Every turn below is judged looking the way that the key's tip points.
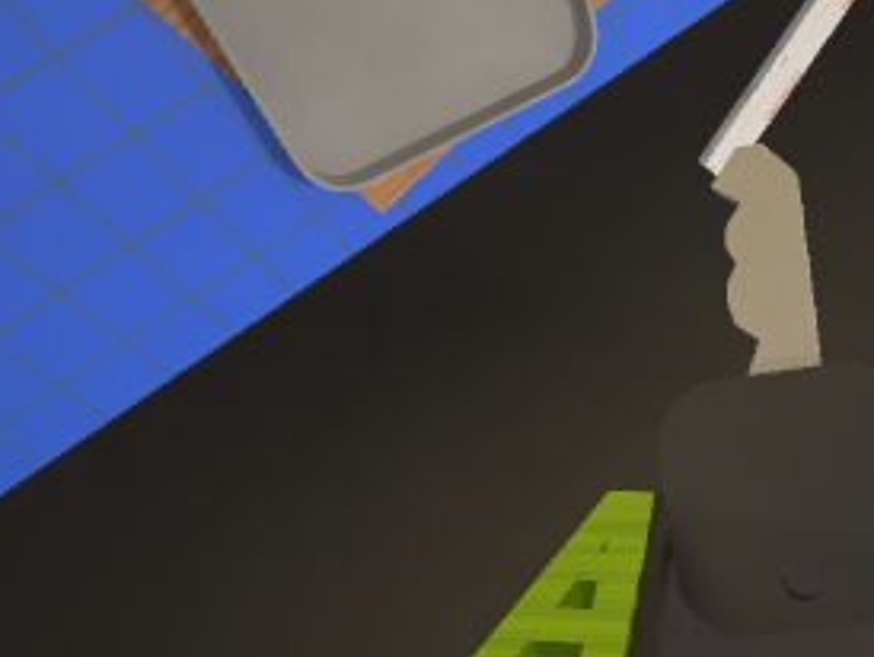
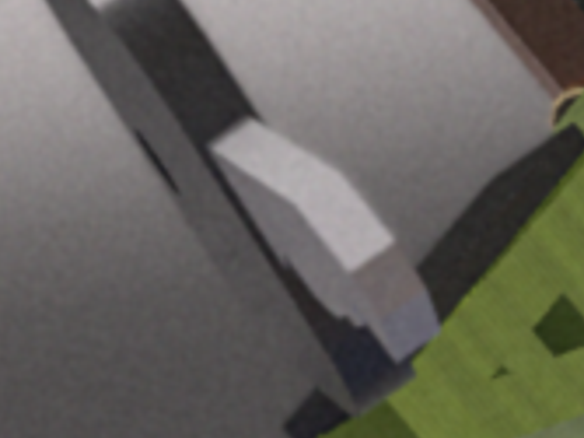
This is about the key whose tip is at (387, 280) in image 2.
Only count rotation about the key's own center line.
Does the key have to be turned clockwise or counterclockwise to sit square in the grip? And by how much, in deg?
clockwise, 7°
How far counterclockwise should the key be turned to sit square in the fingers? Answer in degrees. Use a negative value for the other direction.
-7
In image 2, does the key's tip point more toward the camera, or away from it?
toward
